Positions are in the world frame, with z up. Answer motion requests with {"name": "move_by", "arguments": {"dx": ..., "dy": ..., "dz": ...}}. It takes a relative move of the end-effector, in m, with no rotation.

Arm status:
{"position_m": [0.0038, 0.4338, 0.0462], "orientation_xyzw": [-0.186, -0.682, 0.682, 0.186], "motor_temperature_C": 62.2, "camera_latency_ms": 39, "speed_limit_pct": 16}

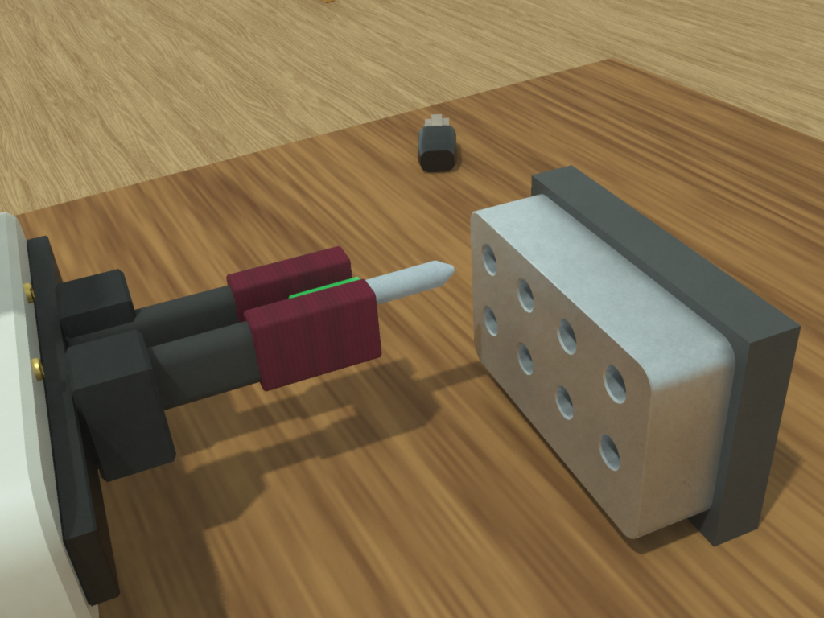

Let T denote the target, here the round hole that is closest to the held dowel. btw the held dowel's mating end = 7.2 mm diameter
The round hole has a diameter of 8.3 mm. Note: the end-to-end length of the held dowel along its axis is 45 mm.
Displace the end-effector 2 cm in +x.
{"name": "move_by", "arguments": {"dx": 0.0200, "dy": 0.0000, "dz": 0.0000}}
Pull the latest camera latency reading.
39 ms
